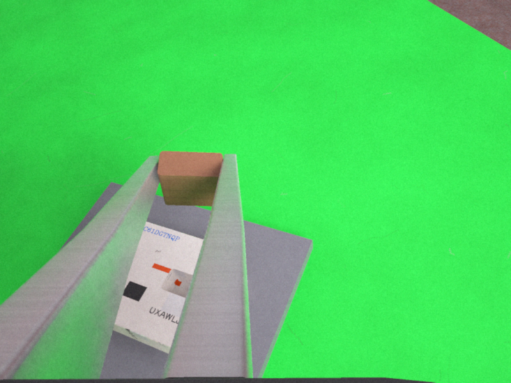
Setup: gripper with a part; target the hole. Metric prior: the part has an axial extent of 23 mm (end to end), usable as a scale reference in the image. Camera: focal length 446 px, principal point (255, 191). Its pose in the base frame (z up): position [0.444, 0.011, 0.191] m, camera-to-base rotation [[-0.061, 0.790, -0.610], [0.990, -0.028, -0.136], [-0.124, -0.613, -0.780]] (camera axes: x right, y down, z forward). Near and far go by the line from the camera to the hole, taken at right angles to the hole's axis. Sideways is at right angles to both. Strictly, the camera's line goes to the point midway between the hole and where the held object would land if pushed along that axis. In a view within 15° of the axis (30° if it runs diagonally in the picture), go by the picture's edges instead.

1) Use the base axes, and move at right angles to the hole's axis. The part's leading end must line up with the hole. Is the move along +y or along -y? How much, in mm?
-y, 8.3 mm

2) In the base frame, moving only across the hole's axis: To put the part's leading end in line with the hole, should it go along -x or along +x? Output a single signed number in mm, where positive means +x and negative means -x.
20.7

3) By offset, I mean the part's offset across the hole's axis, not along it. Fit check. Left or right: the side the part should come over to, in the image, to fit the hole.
Left

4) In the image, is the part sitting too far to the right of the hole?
Yes

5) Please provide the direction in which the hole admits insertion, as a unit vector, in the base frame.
[0.00, 0.00, -1.00]

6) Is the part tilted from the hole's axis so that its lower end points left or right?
left

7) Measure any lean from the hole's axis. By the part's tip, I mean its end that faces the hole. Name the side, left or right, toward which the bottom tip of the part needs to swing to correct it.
right

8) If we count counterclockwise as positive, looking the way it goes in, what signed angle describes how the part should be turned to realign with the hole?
-23°

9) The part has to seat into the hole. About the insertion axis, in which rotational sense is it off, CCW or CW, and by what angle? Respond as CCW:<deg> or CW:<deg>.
CCW:23

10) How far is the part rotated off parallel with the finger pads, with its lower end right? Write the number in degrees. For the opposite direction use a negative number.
-6

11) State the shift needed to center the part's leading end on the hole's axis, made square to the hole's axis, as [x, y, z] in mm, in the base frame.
[20.7, -8.3, 0.0]

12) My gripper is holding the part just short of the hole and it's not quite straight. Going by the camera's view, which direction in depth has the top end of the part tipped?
Toward the camera

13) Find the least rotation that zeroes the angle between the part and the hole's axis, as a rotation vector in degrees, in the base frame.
[11, -9, 0]

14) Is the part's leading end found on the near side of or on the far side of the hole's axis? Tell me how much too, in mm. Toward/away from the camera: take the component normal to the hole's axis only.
far side, 14.1 mm

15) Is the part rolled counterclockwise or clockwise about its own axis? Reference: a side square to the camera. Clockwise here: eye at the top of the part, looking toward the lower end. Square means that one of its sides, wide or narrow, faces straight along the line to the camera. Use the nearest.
clockwise
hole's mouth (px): (188, 286)
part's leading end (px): (194, 194)
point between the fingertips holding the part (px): (193, 161)
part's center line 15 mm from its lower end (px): (191, 174)
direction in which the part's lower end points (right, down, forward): [-0.07, 0.48, 0.87]
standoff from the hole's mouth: 37.2 mm
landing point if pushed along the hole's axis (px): (213, 244)
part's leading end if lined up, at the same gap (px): (163, 240)
